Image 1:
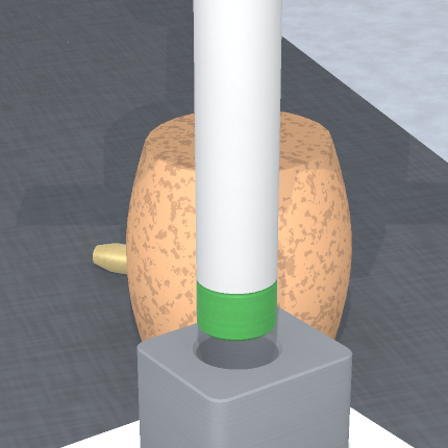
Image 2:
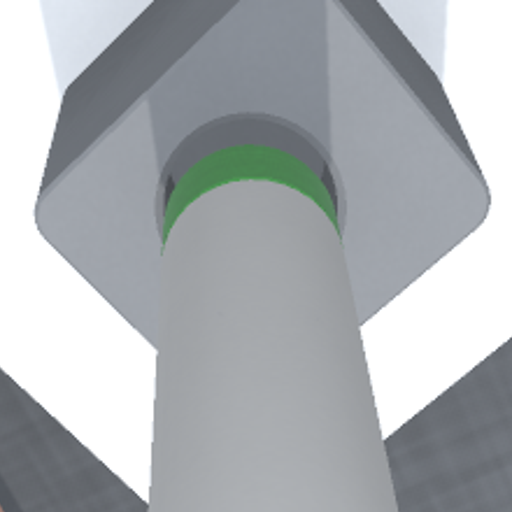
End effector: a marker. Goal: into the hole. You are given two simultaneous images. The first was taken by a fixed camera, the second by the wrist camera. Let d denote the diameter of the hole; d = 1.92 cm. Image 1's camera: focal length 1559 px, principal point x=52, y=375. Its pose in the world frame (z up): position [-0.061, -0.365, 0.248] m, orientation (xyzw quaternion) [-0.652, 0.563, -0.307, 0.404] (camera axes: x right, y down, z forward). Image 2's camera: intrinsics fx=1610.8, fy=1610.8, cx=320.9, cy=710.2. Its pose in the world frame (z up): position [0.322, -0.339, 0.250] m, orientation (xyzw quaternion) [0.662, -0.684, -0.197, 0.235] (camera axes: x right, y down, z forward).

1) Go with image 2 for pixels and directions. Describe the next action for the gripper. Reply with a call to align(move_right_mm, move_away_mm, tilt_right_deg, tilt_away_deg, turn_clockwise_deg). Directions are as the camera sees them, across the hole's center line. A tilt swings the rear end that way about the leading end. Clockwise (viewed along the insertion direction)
align(0.2, 0.0, 0, 0, 0)
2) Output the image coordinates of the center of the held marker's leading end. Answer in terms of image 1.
x=236, y=324
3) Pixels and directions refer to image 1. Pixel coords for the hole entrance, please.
x=237, y=347
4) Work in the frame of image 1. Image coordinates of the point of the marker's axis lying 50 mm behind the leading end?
x=237, y=120
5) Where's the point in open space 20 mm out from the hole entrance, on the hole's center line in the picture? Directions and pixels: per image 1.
x=237, y=270
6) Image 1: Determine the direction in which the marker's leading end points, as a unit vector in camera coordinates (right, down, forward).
[0.05, 0.87, 0.48]
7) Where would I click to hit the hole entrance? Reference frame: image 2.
x=251, y=210
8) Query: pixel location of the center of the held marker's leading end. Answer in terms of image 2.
x=250, y=230
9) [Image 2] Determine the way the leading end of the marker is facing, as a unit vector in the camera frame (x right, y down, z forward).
[-0.06, -0.58, 0.81]
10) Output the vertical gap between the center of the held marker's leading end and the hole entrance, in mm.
6.1 mm
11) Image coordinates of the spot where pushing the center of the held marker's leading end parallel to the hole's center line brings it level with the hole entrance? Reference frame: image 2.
x=249, y=211
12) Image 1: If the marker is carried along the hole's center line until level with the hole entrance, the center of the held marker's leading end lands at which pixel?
x=236, y=347
